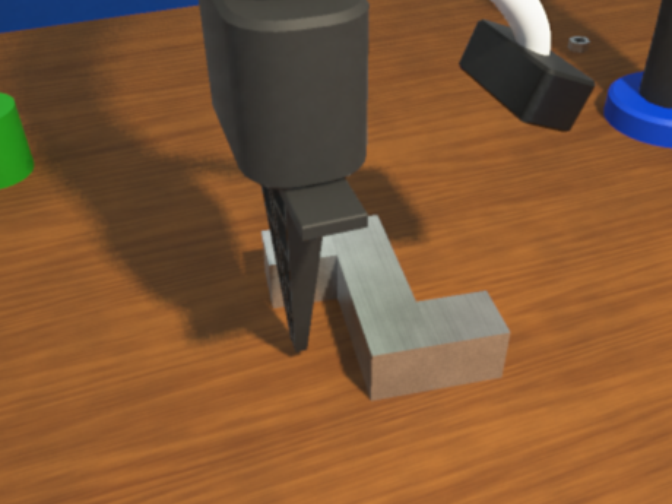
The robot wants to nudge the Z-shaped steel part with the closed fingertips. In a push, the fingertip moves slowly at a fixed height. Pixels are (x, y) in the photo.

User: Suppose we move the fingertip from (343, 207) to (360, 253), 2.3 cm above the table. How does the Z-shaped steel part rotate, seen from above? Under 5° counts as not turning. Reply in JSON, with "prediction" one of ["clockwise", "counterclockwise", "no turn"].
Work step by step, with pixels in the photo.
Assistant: In the photo, it goes mostly down.
The center of mass is at (374, 300). Projected to the push's height, it's at (374, 289).
The push's line passes through the center of mass.
Pushing down, through the center of mass, slides it with almost no turn.
Answer: {"prediction": "no turn"}
